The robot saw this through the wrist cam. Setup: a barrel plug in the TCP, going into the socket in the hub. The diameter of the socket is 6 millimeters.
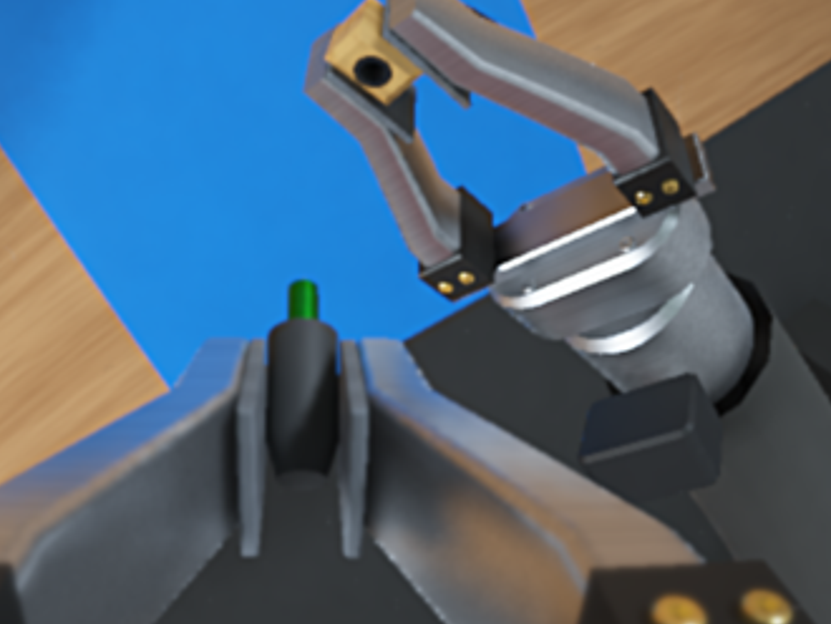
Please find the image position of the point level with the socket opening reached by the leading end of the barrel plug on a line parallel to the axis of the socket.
[365, 73]
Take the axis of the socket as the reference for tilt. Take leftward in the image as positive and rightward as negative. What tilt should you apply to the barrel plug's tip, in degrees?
-12.3°
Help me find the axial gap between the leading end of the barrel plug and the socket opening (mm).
67 mm
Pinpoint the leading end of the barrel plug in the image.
[303, 284]
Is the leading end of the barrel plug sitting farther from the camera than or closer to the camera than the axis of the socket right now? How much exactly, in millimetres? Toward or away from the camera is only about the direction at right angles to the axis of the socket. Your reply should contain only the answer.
Farther, 1 mm
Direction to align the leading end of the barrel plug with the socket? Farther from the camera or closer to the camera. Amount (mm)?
Closer, 1 mm
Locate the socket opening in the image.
[372, 71]
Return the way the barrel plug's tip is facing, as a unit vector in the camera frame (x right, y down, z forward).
[0.01, -0.91, 0.42]
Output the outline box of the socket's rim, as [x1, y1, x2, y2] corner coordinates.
[360, 61, 385, 82]
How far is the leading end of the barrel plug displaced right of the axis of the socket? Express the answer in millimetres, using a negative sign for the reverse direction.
-2
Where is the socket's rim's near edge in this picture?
[375, 62]
